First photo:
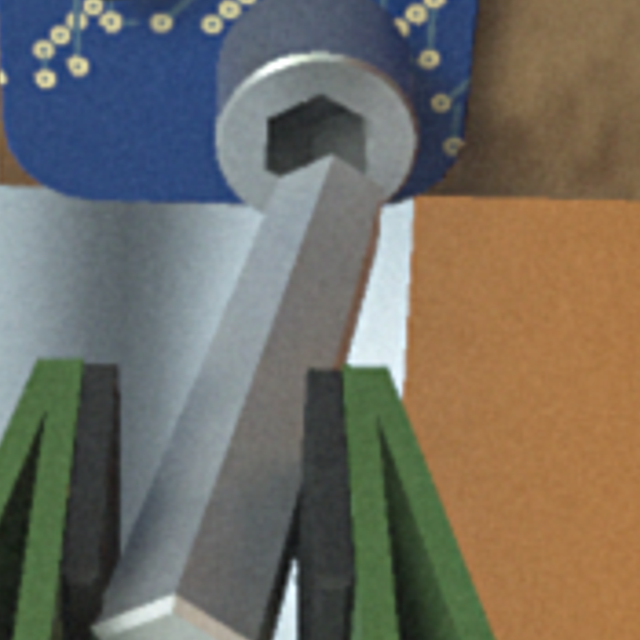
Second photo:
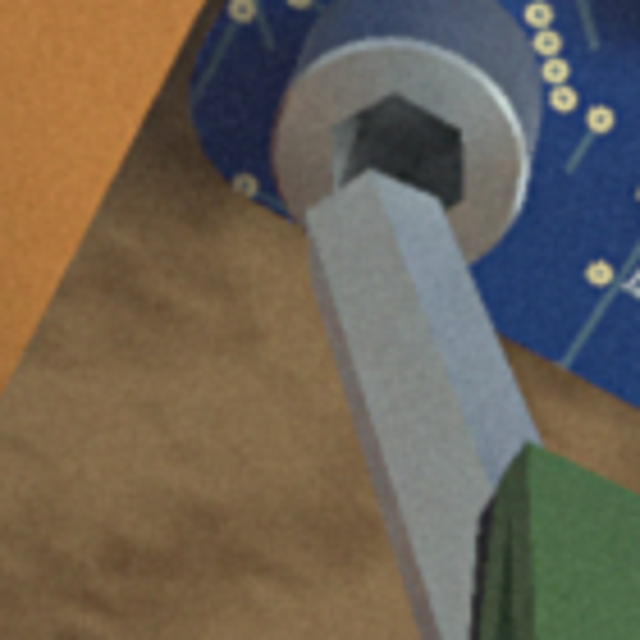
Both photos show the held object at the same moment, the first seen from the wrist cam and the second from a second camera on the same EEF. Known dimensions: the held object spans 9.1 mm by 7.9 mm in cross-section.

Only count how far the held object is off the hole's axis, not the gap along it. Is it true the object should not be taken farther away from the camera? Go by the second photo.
Yes
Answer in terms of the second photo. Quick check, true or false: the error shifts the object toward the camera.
False
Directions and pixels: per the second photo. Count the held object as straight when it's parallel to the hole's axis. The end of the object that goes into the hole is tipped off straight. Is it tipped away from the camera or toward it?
away
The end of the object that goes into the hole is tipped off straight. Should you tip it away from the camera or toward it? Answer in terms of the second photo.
toward
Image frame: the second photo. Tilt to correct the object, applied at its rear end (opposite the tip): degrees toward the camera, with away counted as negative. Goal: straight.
-6°
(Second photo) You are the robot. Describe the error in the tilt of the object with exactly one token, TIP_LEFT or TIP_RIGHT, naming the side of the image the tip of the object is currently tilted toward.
TIP_LEFT
